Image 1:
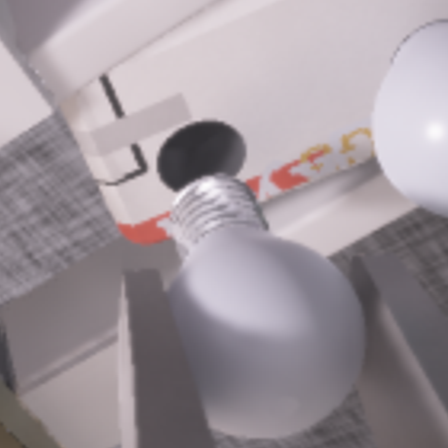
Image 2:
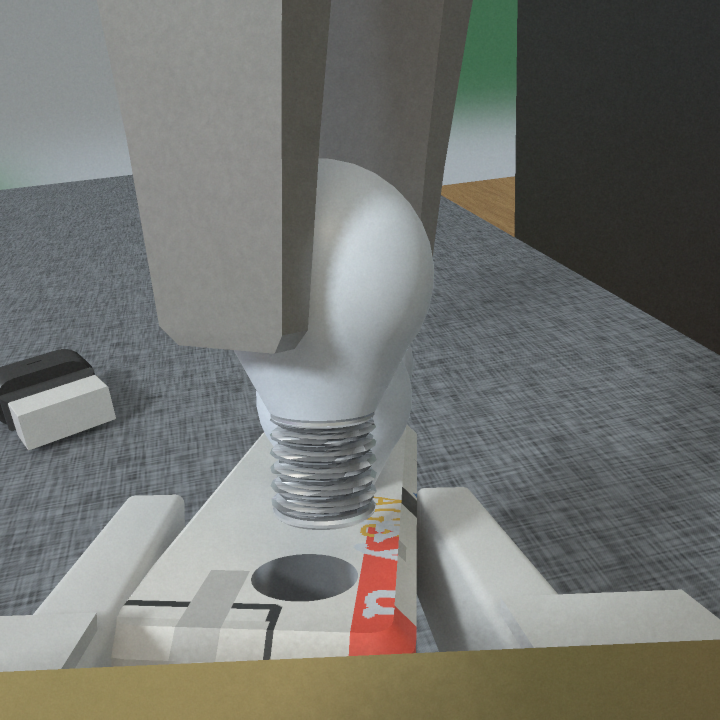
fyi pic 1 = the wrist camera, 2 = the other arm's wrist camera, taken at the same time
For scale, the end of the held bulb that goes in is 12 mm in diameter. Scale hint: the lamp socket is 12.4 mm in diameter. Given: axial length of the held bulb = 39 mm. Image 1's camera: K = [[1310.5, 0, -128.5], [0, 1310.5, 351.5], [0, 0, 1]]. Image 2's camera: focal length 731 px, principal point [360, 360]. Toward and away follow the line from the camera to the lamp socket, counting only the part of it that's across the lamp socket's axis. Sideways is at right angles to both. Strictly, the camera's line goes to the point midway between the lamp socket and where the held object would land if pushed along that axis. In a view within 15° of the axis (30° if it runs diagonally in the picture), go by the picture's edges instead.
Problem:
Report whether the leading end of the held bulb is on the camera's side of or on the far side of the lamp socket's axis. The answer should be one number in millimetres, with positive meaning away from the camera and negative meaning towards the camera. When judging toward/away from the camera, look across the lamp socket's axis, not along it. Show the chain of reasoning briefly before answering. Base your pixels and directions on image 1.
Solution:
Image 1: leading end at [212, 209], lamp socket at [201, 158]
Image 2: leading end at [324, 511], lamp socket at [304, 576]
Let g be the gap along the axis, d the offset away from image 1's camera, and s the offset to the right in image 1
s ≈ -0.8 mm
In image 1 it looks 6.9 mm out along the axis: 0.59 g + 0.81 d = 6.9
In image 2 it looks 6.9 mm out along the axis: 0.91 g - 0.08 d + 0.42 s = 6.9
Solving: g = 8.2 mm, d = 2.6 mm
Answer: 2.6
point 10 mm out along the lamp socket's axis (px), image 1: [216, 200]
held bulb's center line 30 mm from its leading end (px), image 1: [265, 356]
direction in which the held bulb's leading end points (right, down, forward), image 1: [-0.01, -0.66, 0.75]
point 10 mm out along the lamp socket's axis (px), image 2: [303, 493]
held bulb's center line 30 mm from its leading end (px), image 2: [319, 243]
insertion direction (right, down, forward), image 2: [0.01, 0.99, 0.15]
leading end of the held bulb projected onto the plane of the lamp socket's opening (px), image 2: [325, 580]
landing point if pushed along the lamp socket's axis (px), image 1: [200, 174]
